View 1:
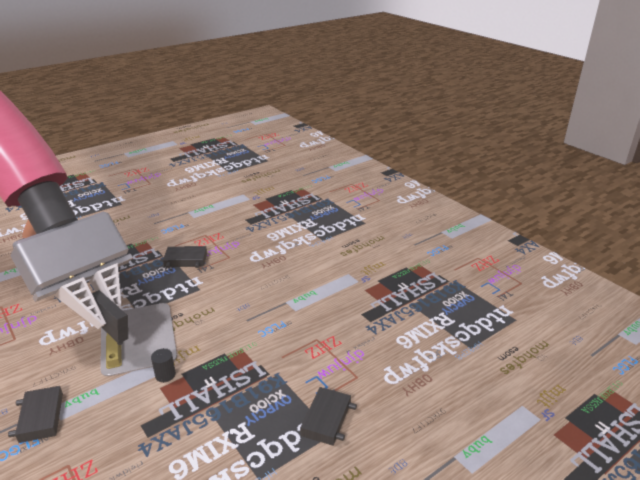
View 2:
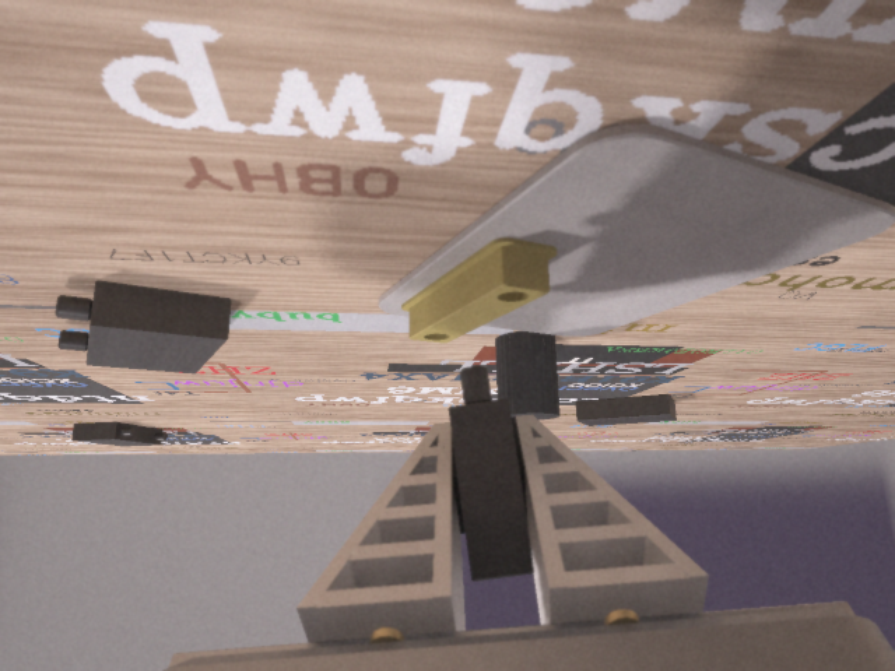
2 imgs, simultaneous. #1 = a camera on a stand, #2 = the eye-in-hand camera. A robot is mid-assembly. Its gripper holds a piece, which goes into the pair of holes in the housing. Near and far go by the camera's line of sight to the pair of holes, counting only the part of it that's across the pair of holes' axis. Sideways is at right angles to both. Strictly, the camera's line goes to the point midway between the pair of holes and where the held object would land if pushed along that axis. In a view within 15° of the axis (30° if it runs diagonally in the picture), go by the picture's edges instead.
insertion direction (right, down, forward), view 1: [0.00, 0.84, 0.54]
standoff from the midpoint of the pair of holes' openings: 14.1 mm
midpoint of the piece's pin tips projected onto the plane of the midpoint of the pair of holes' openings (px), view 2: (472, 319)
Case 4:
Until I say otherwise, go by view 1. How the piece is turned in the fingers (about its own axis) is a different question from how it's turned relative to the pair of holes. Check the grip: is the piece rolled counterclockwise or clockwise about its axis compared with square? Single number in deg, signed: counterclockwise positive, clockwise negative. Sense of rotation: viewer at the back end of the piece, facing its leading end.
0
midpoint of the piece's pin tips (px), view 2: (474, 376)
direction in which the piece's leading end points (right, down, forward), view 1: [-0.14, 0.84, 0.52]
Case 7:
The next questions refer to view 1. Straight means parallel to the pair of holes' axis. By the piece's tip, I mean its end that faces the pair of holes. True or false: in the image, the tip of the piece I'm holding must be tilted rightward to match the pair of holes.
True
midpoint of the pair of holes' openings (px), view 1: (112, 344)
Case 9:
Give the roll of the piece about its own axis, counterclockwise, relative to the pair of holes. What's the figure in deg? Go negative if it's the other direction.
31
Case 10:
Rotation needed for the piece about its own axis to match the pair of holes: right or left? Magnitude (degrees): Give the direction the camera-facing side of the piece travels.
left, 31°
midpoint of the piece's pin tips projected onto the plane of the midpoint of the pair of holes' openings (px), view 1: (112, 343)
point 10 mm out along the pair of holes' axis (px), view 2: (472, 359)
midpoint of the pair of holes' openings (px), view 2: (471, 319)
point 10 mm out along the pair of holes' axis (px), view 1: (110, 337)
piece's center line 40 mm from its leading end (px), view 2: (499, 550)
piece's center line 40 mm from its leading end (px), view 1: (108, 304)
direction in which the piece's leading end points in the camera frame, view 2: [-0.14, -0.98, 0.17]
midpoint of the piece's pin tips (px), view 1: (109, 334)
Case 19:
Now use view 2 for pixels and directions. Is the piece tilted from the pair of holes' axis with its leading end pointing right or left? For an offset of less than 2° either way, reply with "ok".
left
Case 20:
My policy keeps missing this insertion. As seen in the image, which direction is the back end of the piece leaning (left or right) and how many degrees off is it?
Right, 7 degrees
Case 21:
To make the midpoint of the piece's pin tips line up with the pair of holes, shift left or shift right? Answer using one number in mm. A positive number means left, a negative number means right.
0.4
